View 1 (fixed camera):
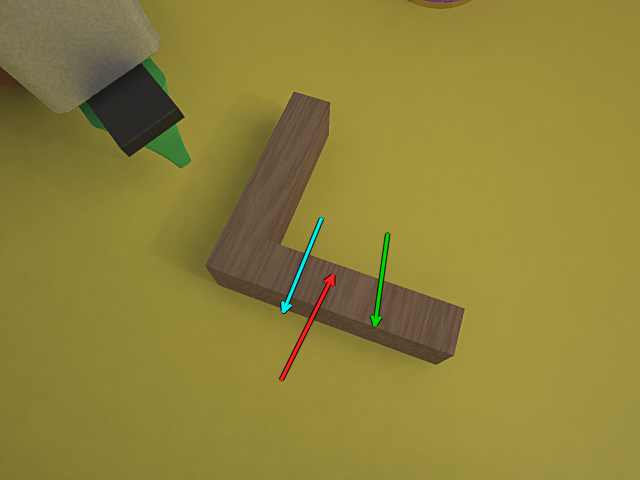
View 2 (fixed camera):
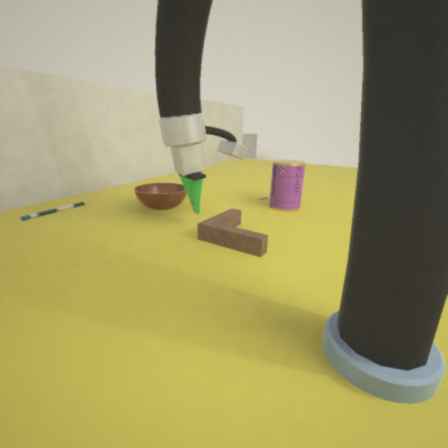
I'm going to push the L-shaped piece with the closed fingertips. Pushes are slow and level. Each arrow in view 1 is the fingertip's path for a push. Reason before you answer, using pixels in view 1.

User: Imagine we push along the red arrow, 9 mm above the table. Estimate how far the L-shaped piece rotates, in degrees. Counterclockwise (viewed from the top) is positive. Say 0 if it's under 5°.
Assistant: Center of mass: (309, 239)
Path: (281, 379) to (332, 276)
Looking along the push, its line passes 19 mm right of the center of mass.
Pushing on the right turns it counterclockwise.
Answer: 8
